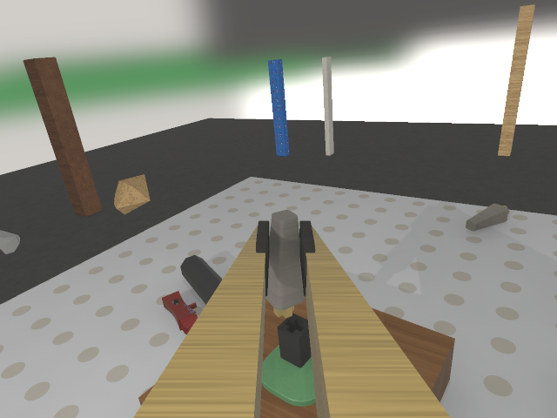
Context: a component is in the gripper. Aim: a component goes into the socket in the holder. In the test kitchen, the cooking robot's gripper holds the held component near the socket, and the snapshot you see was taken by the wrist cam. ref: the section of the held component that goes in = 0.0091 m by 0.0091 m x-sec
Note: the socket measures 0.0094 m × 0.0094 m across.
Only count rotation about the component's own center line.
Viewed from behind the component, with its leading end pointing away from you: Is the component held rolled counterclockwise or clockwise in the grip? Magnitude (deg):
31° counterclockwise

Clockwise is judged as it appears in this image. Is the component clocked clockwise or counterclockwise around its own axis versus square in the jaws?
Counterclockwise

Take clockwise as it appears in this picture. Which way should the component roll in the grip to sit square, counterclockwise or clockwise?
Clockwise

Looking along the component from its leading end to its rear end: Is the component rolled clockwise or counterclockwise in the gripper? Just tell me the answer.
Clockwise
